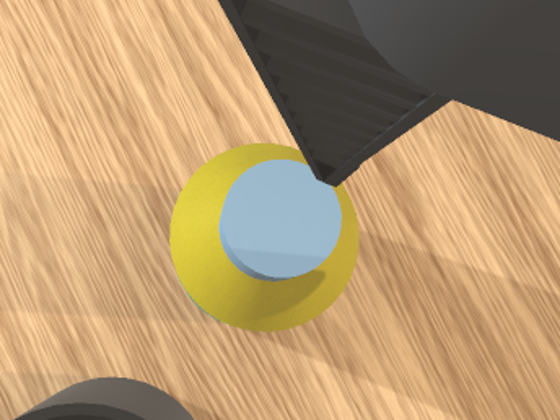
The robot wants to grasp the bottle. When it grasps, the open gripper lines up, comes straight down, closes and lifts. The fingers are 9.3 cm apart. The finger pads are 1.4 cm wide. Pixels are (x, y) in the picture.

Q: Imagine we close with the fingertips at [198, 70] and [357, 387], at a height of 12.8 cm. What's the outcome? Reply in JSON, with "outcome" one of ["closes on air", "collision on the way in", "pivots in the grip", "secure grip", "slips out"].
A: {"outcome": "secure grip"}
